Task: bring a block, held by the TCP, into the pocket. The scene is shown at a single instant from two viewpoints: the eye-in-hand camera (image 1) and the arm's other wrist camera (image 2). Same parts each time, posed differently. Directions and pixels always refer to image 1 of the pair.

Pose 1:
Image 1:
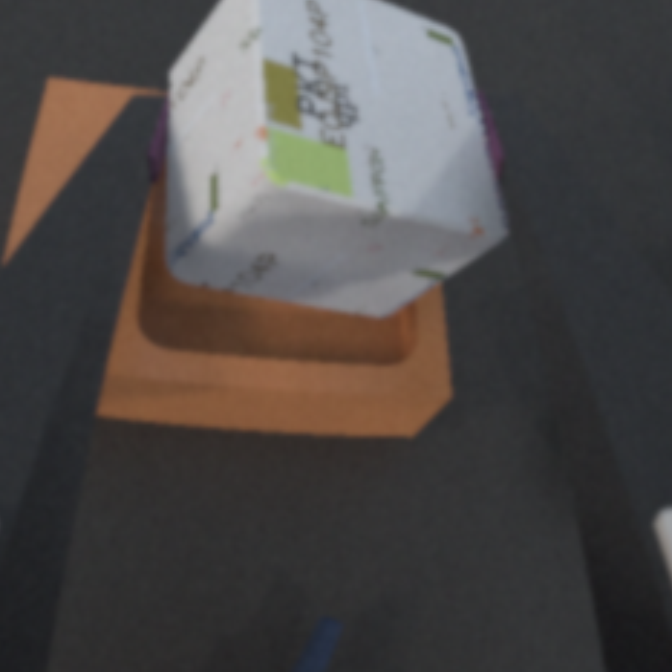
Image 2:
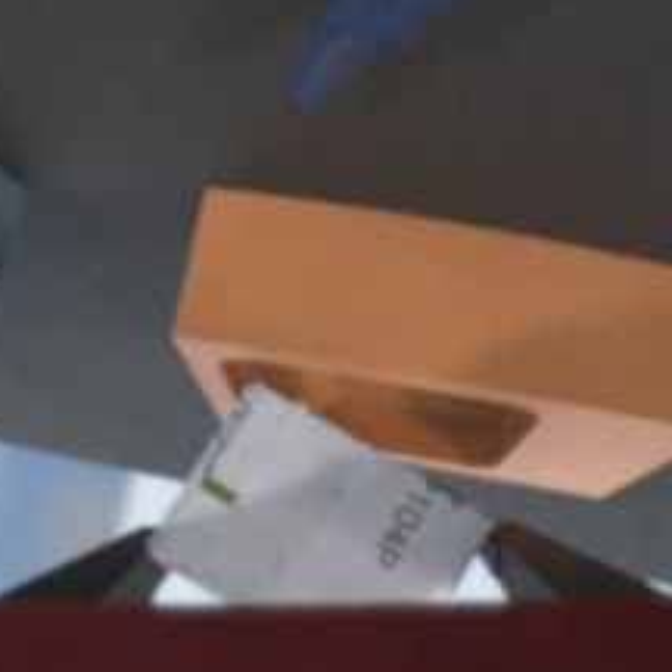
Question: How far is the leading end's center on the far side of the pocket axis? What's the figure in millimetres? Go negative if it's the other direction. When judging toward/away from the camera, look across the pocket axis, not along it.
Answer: +3.5
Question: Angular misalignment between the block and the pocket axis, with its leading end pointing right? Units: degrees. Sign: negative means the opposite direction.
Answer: -20.6
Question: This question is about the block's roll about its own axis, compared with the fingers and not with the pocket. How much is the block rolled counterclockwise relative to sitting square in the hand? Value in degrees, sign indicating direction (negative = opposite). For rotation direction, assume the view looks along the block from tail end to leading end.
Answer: +6.4
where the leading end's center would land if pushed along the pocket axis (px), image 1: (272, 215)

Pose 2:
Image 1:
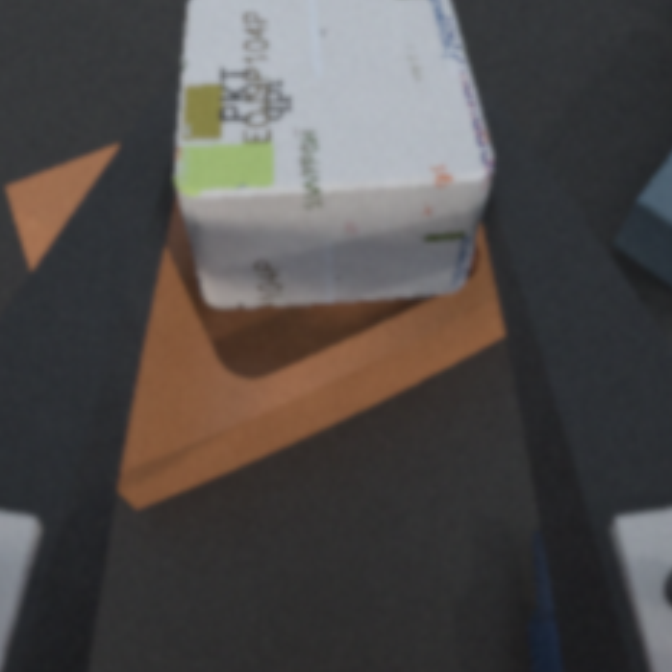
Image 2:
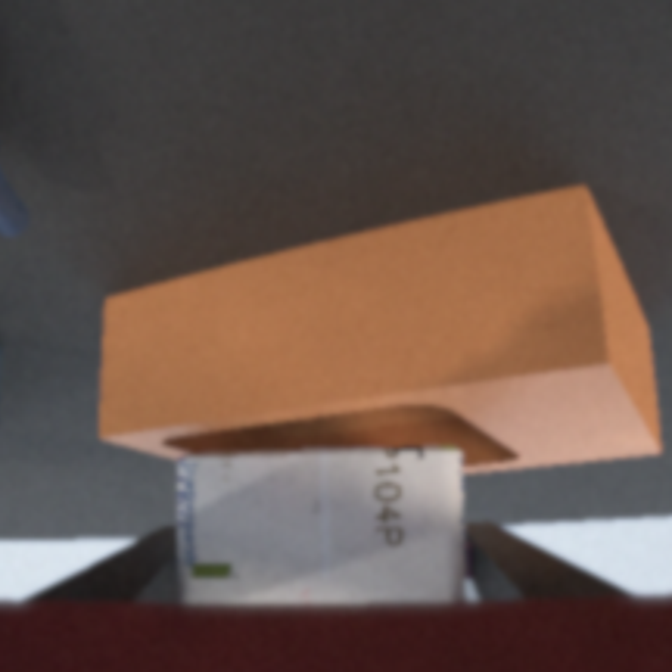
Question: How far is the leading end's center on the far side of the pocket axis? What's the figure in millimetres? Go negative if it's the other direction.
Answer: +2.6
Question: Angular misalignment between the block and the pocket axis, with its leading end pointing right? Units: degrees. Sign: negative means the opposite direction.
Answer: +0.3
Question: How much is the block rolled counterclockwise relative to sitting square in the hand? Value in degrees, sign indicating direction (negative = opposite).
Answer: +4.0
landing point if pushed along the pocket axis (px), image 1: (327, 204)

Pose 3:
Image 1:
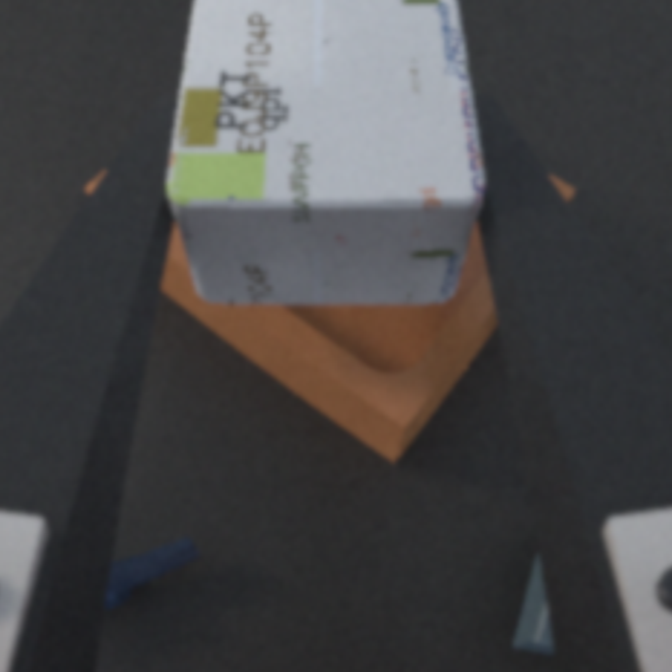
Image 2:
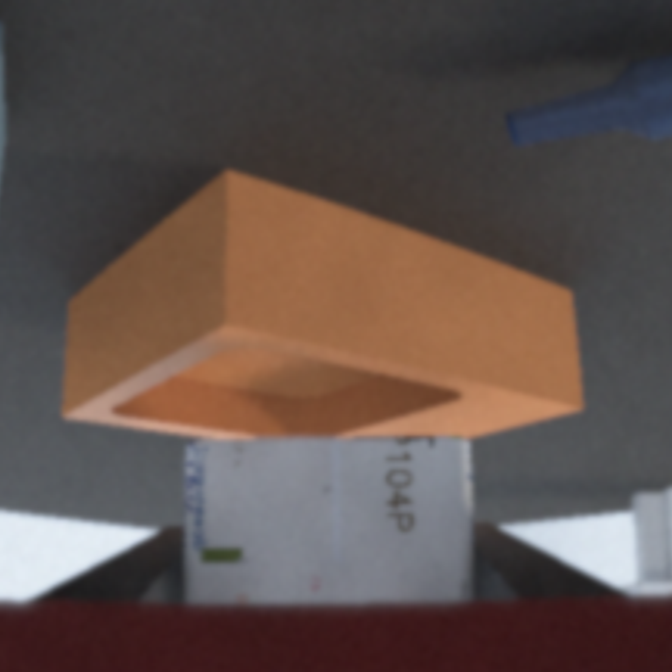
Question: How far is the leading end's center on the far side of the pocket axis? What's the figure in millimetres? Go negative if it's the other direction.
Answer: -2.6
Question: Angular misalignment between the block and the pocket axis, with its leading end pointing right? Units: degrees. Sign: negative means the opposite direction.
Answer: 0.0
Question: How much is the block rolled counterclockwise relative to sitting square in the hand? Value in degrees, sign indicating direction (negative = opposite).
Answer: 0.0
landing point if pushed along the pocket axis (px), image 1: (325, 229)

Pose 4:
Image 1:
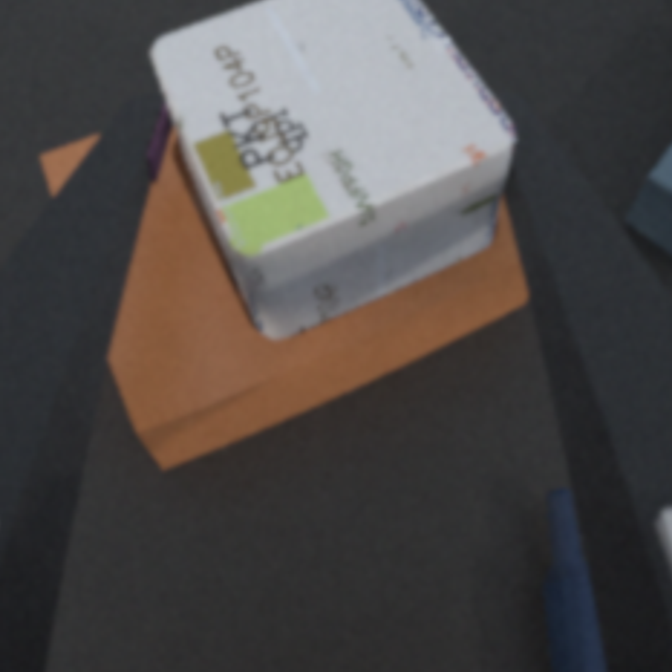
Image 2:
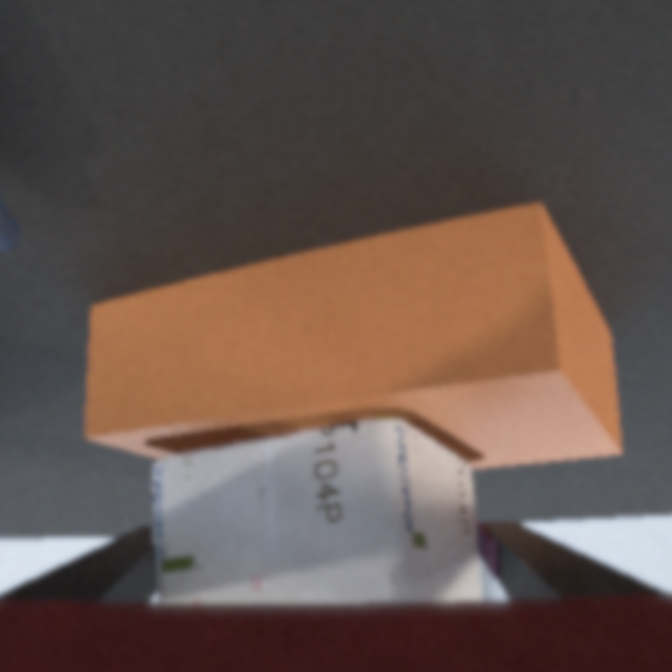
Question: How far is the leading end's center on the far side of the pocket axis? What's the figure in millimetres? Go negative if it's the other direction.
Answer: -4.0
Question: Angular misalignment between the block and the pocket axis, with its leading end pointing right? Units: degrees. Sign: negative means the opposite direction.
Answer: +3.3
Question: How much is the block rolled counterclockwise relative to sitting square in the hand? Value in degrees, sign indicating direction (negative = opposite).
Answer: +24.2
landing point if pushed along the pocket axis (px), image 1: (333, 204)
